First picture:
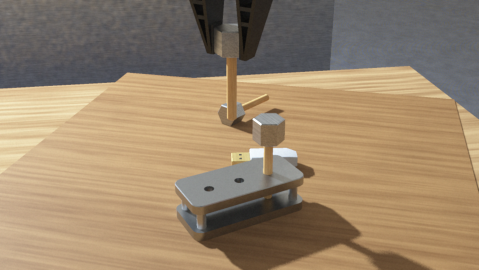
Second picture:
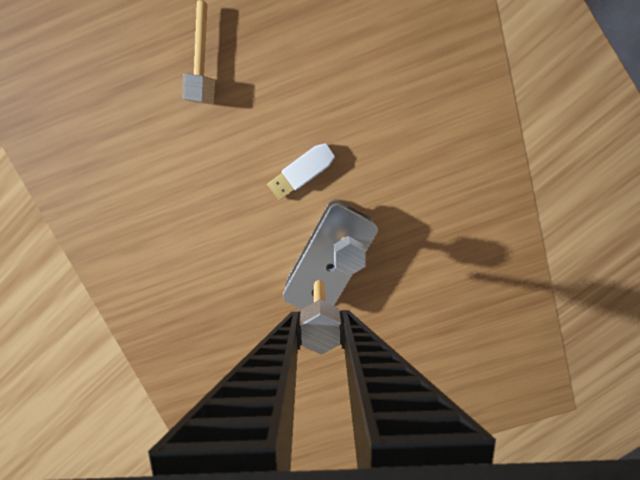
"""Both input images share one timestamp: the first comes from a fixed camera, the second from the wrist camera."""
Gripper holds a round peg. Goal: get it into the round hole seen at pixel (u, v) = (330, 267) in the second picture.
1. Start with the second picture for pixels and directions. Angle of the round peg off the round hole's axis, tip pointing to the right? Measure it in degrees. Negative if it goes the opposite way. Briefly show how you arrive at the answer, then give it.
Tip at (319, 284)
30 mm back along its center line: (320, 311)
If it were straight, that would be at (319, 311)
The difference has a component of 0.5 px to the right
At about 2.38 px/mm, that's 0.5 / 2.38 = 0.2 mm
Its back end leans asin(0.2 / 30) = 0° that way
Final answer: 0

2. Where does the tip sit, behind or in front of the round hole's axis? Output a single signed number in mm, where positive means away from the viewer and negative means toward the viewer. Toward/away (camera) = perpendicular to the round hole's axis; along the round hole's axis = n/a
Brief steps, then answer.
The second picture: tip at (319, 284), round hole at (330, 267)
The first picture: tip at (231, 118), round hole at (239, 180)
Let g be the gap along the axis, d the offset away from the second picture's camera, and s the offset to the right in the second picture
s ≈ -6.4 mm
In the second picture it looks 7.8 mm out along the axis: 0.34 g + 0.94 d + 0.04 s = 7.8
In the first picture it looks 32.6 mm out along the axis: 0.86 g - 0.44 d - 0.26 s = 32.6
Solving: g = 34.1 mm, d = -3.7 mm
Final answer: -3.7
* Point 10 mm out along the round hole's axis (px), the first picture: (239, 164)
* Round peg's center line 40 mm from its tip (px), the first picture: (231, 45)
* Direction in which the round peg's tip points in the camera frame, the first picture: [0.00, 0.90, 0.44]
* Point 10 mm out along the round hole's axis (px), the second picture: (330, 273)
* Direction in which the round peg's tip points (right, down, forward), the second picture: [-0.02, -0.27, 0.96]
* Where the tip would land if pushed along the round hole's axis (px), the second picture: (319, 262)
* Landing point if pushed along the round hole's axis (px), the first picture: (232, 174)

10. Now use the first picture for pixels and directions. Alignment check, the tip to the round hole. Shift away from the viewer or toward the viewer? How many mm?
Toward, 6.4 mm

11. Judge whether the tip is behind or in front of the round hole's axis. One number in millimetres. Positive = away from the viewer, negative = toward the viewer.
6.4

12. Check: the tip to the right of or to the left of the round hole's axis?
Left

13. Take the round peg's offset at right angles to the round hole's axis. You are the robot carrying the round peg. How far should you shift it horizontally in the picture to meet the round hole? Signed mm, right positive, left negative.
+3.6 mm
